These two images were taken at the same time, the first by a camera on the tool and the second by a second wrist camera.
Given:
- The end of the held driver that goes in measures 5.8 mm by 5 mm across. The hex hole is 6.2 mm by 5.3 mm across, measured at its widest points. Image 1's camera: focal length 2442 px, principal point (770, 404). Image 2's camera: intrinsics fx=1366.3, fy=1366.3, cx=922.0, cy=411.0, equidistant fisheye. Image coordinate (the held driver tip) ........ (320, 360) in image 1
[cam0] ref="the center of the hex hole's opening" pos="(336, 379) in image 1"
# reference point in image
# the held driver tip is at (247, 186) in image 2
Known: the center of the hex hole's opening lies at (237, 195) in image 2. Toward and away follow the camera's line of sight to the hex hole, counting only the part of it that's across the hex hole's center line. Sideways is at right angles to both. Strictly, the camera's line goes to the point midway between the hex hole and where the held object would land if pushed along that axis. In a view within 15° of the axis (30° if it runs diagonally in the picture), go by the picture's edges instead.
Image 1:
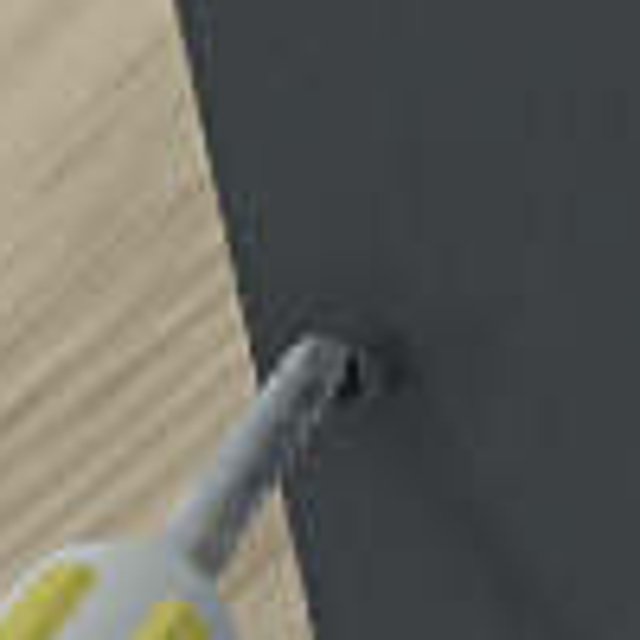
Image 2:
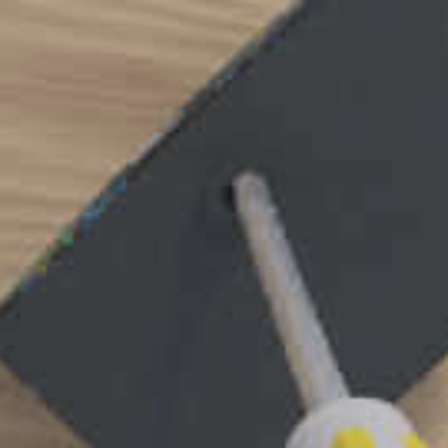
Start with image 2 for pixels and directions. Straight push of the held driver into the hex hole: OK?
Not yet. Swing the held driver's rear end 10° to the left and 15° toward the top of the picture, pivoting on its tip. Twist it 9° anticlockwise, as seen from its rear end. Shift the held driver 0.0022 m to the left and 0.0016 m toward the bottom of the picture. Then push it straight in.
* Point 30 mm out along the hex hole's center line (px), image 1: (180, 478)
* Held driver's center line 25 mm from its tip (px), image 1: (271, 432)
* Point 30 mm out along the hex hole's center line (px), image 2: (223, 237)
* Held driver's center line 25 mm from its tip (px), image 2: (272, 255)
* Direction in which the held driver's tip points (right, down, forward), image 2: [-0.54, -0.54, 0.64]
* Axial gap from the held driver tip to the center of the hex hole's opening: 0.0021 m
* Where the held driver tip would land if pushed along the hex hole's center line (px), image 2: (248, 184)
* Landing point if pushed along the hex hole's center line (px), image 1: (330, 354)

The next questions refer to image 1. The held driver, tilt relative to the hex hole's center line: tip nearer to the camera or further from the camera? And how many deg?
16° further
